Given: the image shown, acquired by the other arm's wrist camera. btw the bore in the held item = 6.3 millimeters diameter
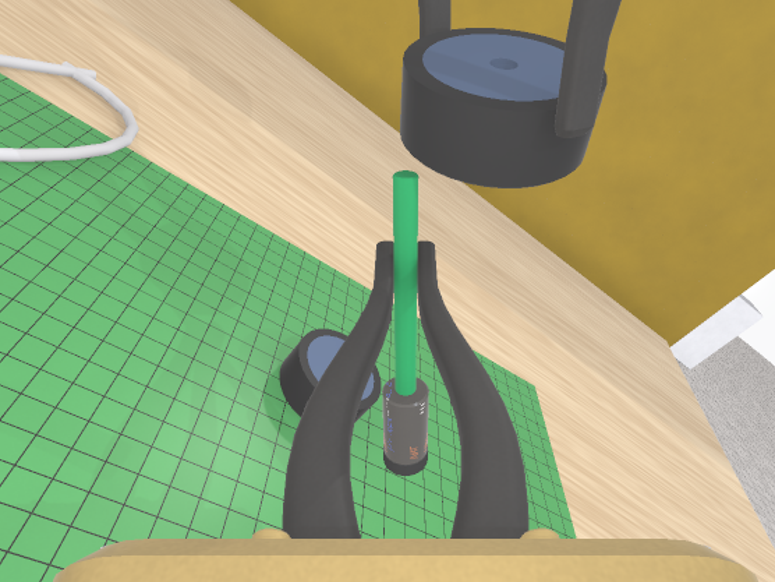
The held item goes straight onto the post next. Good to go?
No. Swing the held item's tail end 3.8° left and 13.3° farther from the camera, pivoting on its leading end. Move the held item 20 mm left and 13 mm closer to the camera. Then guide it straight on.
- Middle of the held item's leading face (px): [491, 137]
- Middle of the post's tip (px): [405, 174]
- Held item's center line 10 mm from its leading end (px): [497, 99]
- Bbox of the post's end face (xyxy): [394, 170, 416, 177]
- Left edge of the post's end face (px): [394, 173]
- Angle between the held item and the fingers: 13.8°
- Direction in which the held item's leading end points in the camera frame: [-0.05, 0.74, 0.67]
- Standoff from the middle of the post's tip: 5 mm
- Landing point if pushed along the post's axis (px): [489, 158]
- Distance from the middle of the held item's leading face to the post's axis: 24 mm
